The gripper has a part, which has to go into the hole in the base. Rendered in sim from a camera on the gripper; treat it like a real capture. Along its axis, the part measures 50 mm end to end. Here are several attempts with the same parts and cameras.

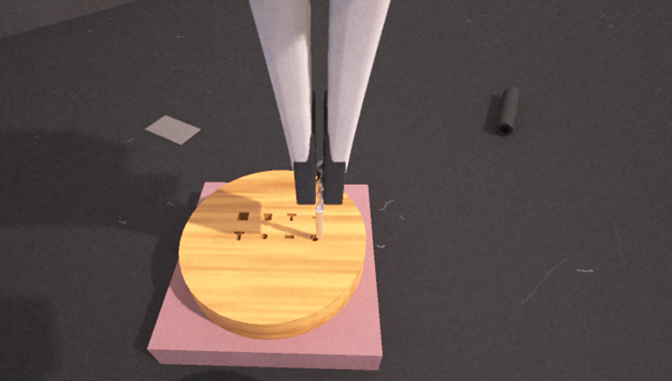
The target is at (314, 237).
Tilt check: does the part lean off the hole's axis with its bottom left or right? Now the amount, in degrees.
0°
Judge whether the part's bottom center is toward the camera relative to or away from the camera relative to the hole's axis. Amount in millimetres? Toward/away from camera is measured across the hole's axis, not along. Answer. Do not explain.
Toward, 1.5 mm
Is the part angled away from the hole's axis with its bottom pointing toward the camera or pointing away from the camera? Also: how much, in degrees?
Away, 8°

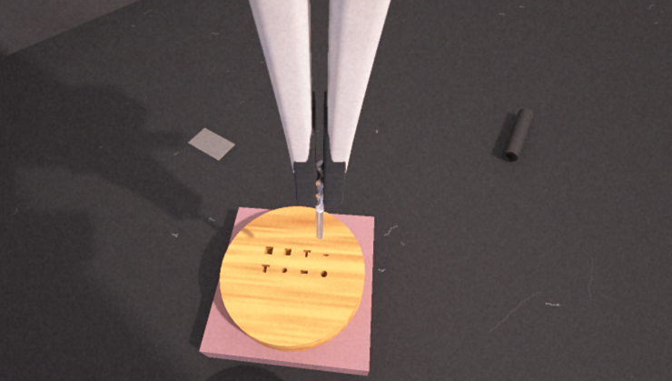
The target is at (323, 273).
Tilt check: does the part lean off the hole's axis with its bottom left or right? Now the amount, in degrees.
Left, 3°
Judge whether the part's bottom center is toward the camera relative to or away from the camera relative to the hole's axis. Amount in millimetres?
Toward, 3.9 mm
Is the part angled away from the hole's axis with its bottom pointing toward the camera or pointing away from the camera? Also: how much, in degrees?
Toward, 1°

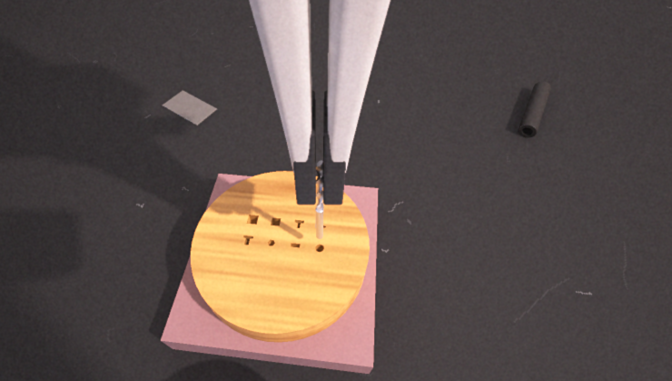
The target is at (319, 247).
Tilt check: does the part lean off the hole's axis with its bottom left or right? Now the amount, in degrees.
0°
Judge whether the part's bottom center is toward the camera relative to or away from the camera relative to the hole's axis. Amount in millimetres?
0.0 mm
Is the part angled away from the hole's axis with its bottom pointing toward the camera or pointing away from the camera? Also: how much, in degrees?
0°

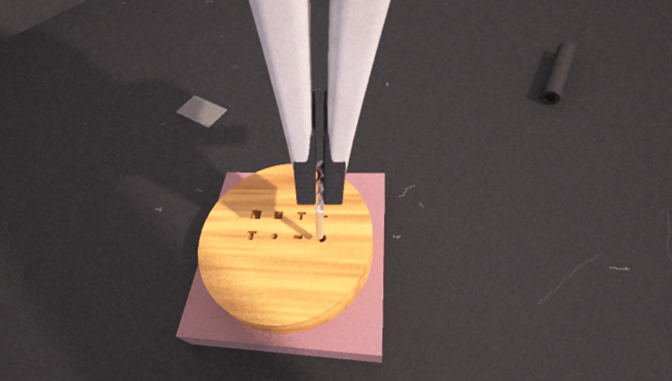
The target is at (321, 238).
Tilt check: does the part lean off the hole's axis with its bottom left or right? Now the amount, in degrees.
Left, 8°
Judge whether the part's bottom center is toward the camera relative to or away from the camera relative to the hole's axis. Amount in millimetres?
Toward, 2.7 mm

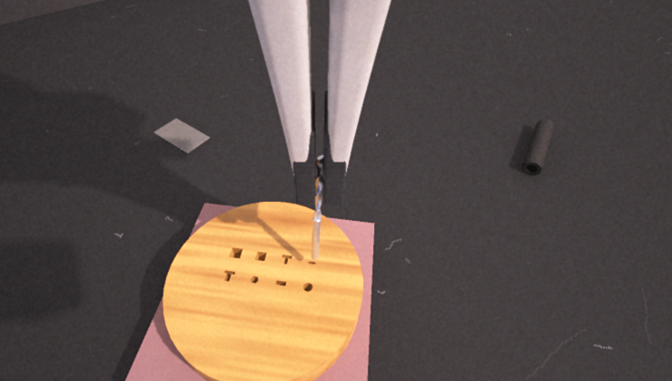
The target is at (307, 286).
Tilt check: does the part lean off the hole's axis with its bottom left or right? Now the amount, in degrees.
Left, 2°
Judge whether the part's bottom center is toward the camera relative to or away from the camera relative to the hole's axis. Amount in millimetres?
Away, 9.1 mm
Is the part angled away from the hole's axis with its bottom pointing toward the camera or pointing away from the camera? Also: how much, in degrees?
Toward, 10°
